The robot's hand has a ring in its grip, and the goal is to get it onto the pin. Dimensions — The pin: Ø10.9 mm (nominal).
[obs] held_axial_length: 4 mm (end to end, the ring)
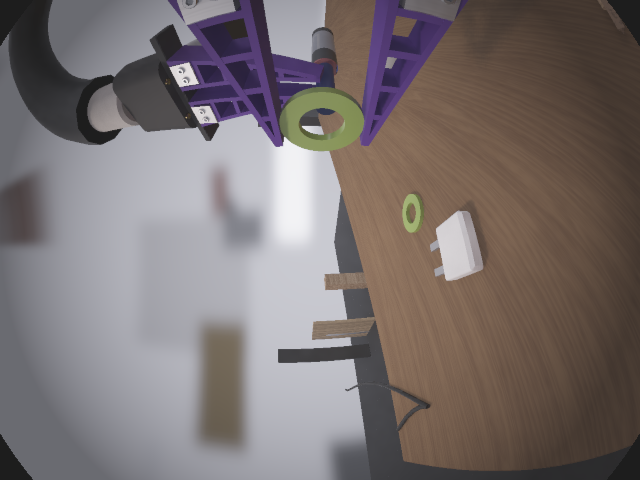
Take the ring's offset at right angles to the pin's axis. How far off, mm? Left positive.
2.6 mm
